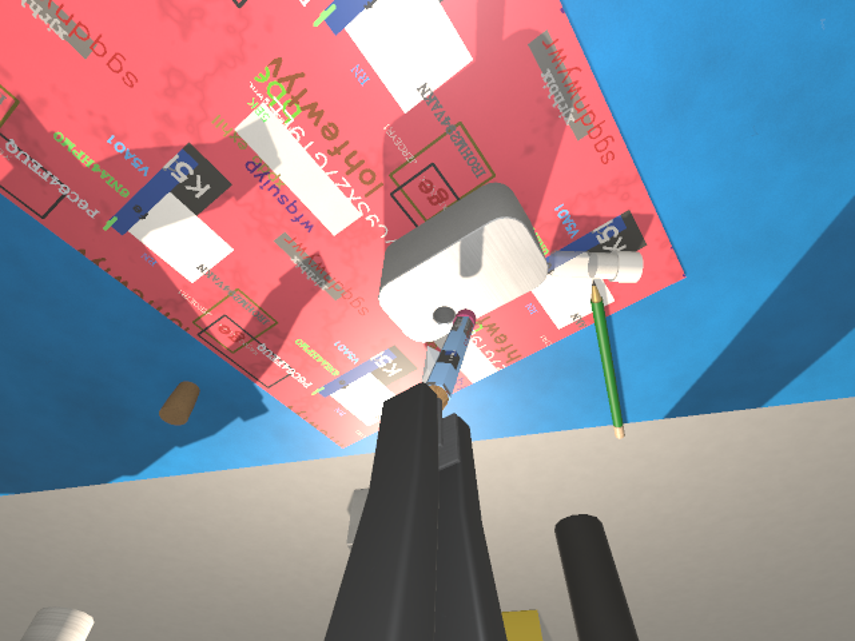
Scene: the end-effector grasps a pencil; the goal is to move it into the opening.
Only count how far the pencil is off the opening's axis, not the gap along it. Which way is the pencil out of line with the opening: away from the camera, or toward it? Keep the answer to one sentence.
It is out of line toward the camera.

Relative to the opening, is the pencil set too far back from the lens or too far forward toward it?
Too far forward toward the lens, 6 mm.

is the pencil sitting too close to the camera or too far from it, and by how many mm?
too close to the camera, 6 mm

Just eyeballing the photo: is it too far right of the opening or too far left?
It's too far right.

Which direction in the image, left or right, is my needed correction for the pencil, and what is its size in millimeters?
Left, 11 mm

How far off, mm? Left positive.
-11 mm

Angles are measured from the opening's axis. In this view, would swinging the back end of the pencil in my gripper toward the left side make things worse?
Yes

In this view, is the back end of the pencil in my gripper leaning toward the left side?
Yes

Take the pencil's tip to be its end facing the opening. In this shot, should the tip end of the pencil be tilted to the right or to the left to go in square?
It should be tilted to the left.

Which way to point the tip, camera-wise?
Toward the camera.

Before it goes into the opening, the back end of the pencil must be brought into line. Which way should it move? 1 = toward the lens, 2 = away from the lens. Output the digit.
2
